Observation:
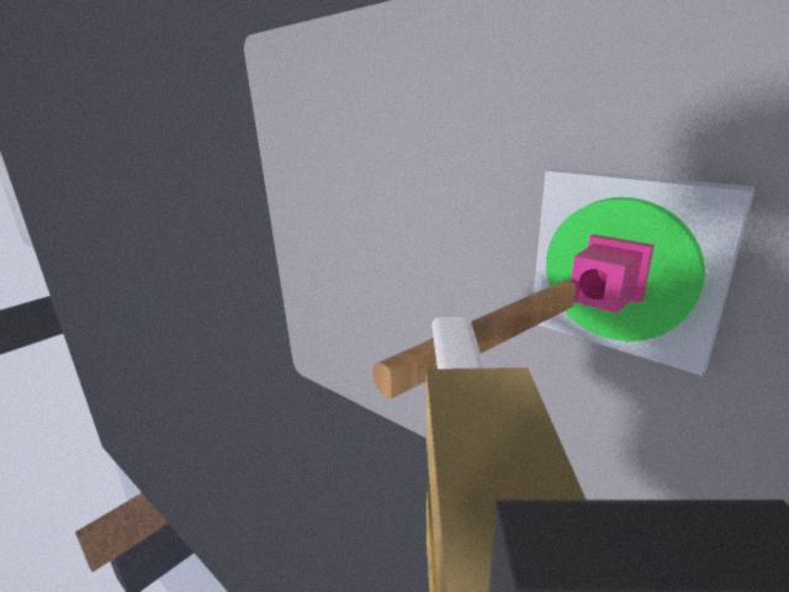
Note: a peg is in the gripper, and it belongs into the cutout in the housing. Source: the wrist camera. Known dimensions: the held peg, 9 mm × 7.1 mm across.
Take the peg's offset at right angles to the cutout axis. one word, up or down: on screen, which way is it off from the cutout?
down

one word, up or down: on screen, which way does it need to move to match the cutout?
up

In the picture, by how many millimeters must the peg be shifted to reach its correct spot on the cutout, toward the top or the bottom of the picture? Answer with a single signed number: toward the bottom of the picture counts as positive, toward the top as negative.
-3.7 mm

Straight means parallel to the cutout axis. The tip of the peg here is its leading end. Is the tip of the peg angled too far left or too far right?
Too far right

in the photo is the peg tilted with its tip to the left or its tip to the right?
right

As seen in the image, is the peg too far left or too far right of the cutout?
Too far left
